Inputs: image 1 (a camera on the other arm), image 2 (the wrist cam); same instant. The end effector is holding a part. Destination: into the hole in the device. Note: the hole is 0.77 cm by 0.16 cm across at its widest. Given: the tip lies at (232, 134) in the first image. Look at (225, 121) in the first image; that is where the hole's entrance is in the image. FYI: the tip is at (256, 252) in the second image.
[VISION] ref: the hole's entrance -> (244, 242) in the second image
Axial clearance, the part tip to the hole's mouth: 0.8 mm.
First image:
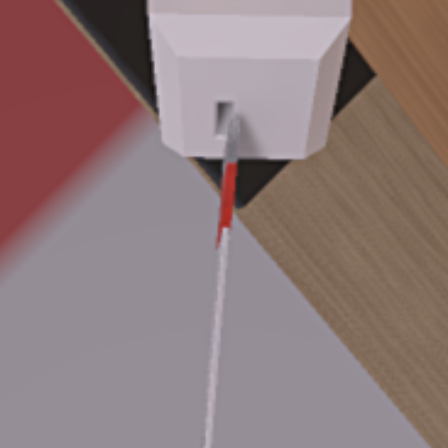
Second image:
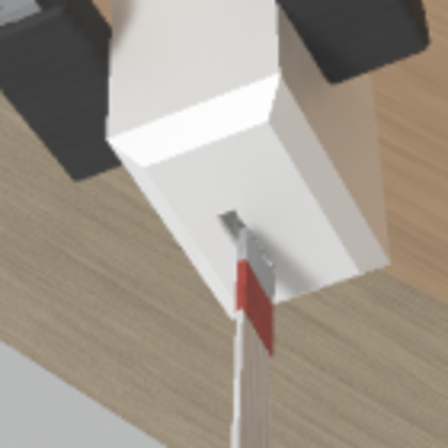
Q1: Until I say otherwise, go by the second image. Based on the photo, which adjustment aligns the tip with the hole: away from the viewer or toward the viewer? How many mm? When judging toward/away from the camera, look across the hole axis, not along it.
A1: 0.7 mm toward

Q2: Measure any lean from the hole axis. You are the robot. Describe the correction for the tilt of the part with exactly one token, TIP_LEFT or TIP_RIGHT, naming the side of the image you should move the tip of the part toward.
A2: TIP_LEFT

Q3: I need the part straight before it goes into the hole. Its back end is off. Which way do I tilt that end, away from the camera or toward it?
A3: Toward the camera.

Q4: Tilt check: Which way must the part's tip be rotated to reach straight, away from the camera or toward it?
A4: The tip must be rotated 3.3° away from the camera.
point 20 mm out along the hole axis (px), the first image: (221, 331)
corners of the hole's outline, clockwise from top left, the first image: (217, 102), (233, 102), (232, 138), (217, 138)
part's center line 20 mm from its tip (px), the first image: (214, 343)
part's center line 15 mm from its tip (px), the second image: (253, 377)
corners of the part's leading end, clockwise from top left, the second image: (237, 229), (247, 226), (274, 275), (265, 278)
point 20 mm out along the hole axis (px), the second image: (249, 401)
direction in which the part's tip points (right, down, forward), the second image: [-0.01, -0.78, 0.62]
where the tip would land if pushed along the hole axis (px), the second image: (256, 247)
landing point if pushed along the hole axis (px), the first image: (232, 126)

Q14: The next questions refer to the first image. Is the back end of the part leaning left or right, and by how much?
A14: Left, 3.8°

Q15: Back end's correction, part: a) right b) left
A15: a
